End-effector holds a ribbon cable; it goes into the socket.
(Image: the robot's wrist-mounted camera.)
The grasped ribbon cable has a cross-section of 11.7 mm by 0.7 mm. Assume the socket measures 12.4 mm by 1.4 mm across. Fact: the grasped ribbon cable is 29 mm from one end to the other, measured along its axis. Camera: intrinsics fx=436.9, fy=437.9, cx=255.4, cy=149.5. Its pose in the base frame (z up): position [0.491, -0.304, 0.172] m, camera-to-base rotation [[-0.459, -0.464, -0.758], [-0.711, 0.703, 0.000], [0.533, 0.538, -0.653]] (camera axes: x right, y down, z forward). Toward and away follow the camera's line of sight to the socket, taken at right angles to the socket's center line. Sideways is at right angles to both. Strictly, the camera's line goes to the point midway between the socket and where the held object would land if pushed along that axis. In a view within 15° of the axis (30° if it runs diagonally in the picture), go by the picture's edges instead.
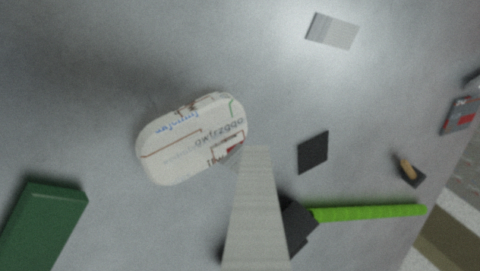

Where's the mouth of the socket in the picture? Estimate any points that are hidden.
(224, 142)
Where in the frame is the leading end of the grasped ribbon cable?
(229, 152)
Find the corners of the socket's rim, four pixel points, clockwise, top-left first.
(211, 147), (236, 134), (237, 136), (211, 150)
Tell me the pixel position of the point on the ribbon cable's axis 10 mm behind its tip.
(240, 159)
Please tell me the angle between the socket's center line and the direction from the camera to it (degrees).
46°
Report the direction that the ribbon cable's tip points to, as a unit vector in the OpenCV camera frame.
[-0.47, -0.26, 0.84]
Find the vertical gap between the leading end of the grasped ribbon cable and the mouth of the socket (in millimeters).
3.5 mm
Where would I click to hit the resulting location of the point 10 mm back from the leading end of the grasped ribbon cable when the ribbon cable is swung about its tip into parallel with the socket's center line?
(241, 166)
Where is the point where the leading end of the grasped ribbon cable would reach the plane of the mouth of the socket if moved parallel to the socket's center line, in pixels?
(225, 148)
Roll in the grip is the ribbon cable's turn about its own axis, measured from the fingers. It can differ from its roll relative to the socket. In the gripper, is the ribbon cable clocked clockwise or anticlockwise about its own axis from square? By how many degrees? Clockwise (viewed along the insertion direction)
anticlockwise, 26°
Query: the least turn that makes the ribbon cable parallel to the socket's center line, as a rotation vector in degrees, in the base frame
[-9, -17, 0]
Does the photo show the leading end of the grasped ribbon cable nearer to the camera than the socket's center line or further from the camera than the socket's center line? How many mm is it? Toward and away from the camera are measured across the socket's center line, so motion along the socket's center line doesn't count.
further, 3.2 mm
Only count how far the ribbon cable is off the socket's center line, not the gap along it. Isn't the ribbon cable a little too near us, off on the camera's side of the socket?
No
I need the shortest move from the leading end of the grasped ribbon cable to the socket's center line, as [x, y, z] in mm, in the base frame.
[3.1, -1.6, 0.0]
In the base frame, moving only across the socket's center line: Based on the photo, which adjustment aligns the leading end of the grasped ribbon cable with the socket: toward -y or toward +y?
-y
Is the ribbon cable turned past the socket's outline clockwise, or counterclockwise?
counterclockwise
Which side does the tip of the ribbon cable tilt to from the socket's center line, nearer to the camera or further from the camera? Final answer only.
further
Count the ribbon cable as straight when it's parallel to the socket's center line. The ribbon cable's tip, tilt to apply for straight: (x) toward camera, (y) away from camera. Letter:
x
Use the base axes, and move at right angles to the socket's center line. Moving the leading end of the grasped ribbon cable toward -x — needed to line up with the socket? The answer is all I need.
no
